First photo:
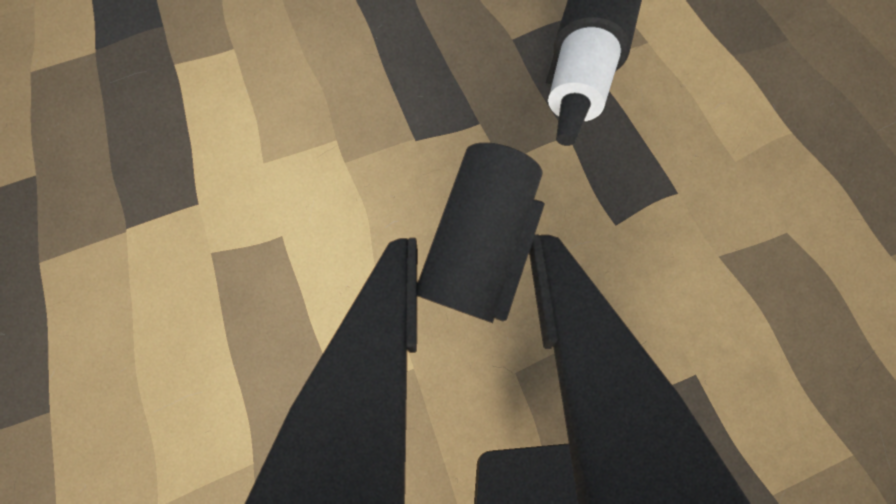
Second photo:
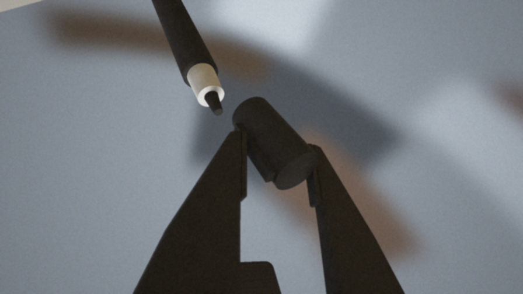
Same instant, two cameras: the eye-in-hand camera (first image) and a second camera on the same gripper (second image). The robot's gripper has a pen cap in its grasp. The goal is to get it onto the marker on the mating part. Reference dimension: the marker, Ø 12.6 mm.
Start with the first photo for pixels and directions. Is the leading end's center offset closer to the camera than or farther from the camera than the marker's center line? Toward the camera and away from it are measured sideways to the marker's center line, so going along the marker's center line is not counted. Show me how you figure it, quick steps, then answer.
The first photo: leading end at (504, 162), marker at (565, 140)
The second photo: leading end at (250, 114), marker at (218, 112)
Let g be the gap along the axis, d the offset away from the first photo's camera, and s the offset to the right in the first photo
s ≈ -10.7 mm
In the first photo it looks 6.8 mm out along the axis: 0.8 g + 0.59 d + 0.04 s = 6.8
In the second photo it looks 5.9 mm out along the axis: 0.76 g - 0.57 d - 0.31 s = 5.9
Solving: g = 6.2 mm, d = 3.8 mm
Answer: farther
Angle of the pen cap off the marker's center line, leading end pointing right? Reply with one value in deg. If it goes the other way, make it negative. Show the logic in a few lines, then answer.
Leading end at (504, 162)
30 mm back along its center line: (456, 297)
If it were straight, that would be at (460, 295)
The difference has a component of 4.6 px left
At about 5.19 px/mm, that's 4.6 / 5.19 = 0.9 mm
Its rear end leans asin(0.9 / 30) = 2° that way, so its leading end points right
Answer: +2
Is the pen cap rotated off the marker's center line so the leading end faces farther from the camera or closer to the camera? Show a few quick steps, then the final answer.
If it were straight, the pen cap would be seen about 58° from end-on
It's seen about 68° from end-on
Its rear end leans 68 - 58 = 10° farther from the camera, so its leading end points closer to the camera
Answer: closer
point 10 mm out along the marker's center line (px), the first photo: (553, 182)
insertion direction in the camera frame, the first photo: [0.32, -0.89, 0.31]
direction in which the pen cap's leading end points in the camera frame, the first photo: [0.34, -0.93, 0.14]
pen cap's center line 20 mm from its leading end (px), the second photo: (277, 147)
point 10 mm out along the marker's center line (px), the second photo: (227, 130)
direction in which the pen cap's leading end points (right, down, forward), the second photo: [-0.49, -0.64, 0.59]
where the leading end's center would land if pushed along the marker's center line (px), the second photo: (244, 103)
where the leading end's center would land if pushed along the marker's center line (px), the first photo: (511, 137)
